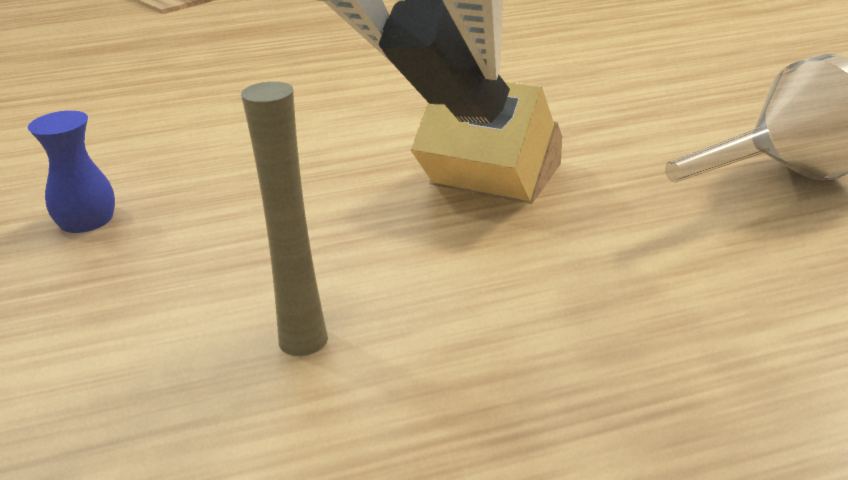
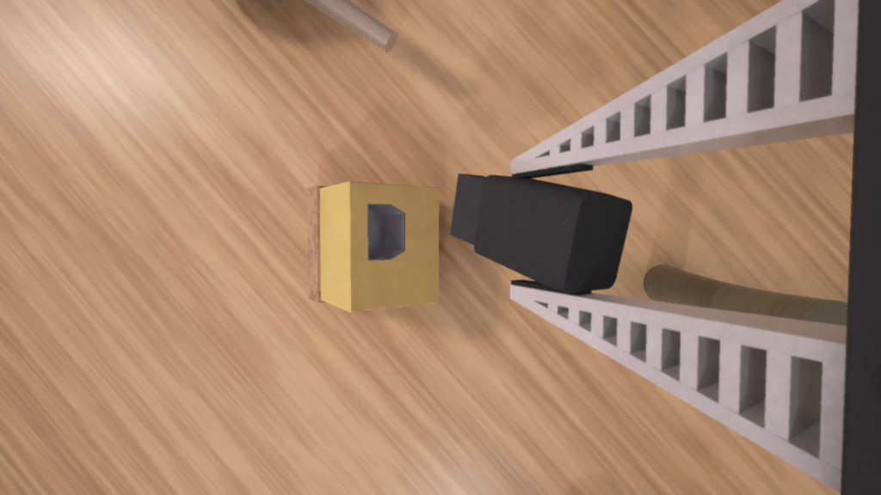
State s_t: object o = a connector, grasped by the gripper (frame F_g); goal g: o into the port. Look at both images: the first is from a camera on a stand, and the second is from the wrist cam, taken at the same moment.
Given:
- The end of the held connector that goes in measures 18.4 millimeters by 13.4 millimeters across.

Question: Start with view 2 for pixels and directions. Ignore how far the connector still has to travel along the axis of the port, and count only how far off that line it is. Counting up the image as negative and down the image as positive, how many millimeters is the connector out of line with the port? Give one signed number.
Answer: -8 mm
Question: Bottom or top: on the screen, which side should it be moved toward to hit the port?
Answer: bottom
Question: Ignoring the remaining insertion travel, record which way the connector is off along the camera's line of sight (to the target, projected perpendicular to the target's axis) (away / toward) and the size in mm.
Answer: Away, 14 mm
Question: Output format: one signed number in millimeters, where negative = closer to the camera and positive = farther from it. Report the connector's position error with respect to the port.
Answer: 14
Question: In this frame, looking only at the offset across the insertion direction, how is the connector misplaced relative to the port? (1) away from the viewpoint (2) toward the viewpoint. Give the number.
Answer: 1
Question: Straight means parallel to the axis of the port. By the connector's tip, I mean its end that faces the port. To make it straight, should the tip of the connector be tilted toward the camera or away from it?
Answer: The tip should be tilted 2° toward the camera.
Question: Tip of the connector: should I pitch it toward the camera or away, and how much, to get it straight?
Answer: Toward, 2°
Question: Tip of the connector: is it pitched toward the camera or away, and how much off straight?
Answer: Away, 2°
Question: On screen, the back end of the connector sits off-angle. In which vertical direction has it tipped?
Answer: Down
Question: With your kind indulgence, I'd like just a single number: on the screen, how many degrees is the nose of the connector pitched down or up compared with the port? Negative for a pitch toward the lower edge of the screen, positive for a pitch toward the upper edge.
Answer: +13°
